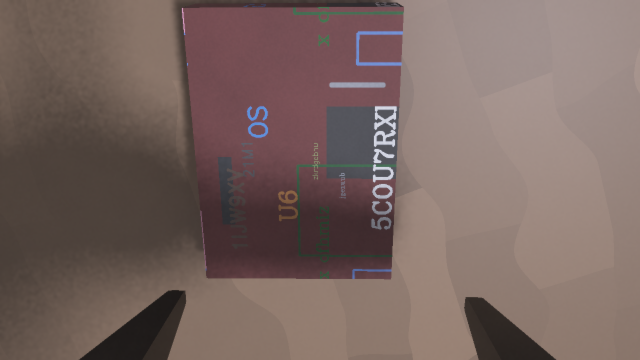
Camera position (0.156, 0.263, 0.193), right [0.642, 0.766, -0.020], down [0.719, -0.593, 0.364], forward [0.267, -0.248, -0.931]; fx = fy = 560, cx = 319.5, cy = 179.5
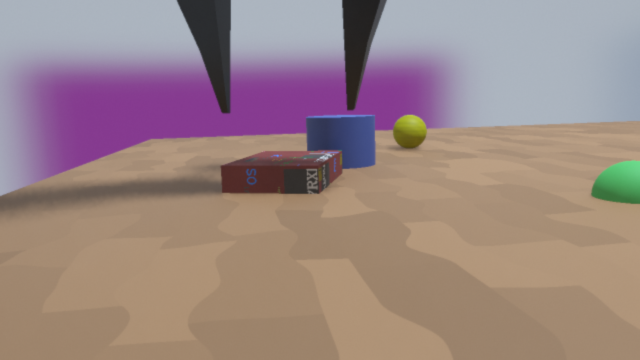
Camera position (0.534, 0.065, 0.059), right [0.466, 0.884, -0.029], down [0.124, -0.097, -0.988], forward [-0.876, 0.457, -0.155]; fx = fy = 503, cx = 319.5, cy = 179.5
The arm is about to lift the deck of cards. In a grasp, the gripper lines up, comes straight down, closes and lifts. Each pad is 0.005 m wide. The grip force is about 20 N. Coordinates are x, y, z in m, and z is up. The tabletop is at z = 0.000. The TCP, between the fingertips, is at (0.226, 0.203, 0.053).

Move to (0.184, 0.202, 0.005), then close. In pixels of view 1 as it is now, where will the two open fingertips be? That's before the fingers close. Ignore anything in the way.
(135, 143) and (366, 148)

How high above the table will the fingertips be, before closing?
0.005 m

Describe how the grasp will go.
A finger hits the deck of cards on the way in.

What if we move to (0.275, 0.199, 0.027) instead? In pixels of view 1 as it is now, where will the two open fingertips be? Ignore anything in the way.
(291, 352) and (518, 358)

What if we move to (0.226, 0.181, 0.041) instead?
(147, 312) and (401, 318)
